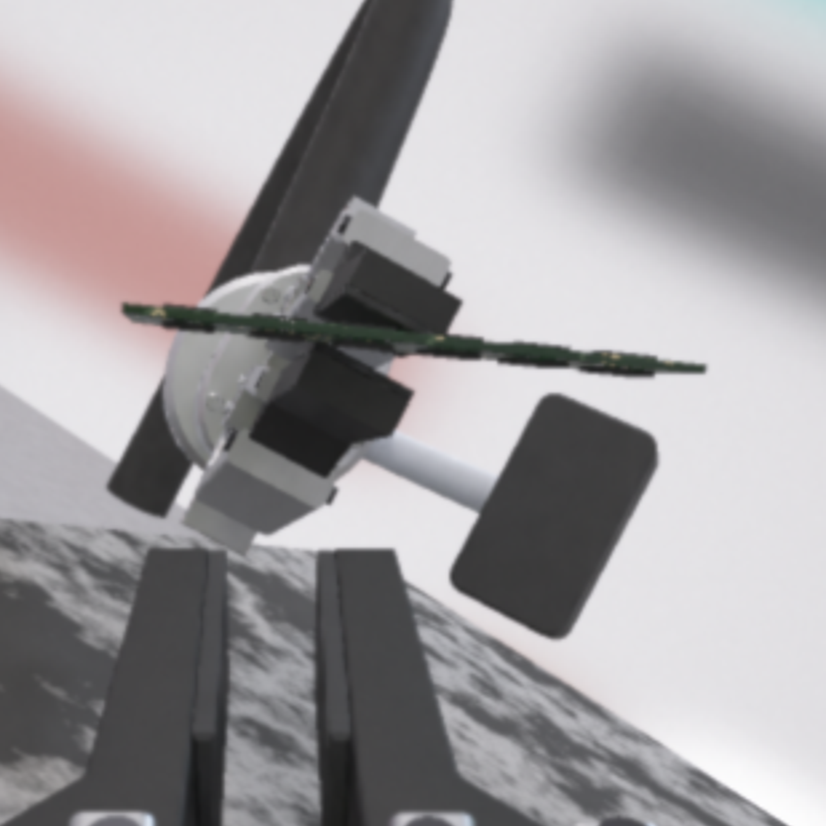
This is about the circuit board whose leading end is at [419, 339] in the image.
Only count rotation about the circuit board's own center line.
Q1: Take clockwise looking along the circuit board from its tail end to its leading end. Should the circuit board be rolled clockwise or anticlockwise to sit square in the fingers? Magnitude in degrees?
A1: Anticlockwise, 22.4 deg
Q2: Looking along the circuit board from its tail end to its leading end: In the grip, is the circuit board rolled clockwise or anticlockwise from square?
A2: Clockwise
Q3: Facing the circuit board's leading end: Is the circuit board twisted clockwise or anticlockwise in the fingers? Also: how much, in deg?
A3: Anticlockwise, 22.4 deg
